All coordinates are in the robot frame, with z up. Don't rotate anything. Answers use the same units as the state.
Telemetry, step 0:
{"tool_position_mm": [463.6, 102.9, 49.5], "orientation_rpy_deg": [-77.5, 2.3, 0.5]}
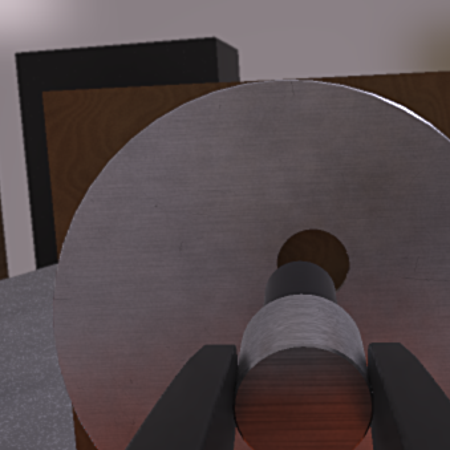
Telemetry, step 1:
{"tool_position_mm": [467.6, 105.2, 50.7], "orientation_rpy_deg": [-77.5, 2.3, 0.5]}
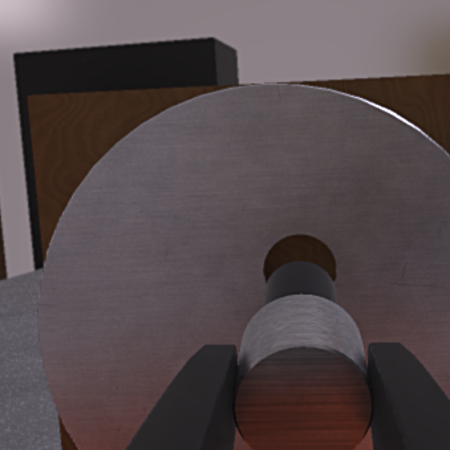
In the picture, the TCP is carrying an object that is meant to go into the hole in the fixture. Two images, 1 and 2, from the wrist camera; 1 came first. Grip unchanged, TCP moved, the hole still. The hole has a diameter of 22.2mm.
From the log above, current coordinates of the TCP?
[467.6, 105.2, 50.7]
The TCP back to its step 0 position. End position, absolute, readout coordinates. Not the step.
[463.6, 102.9, 49.5]
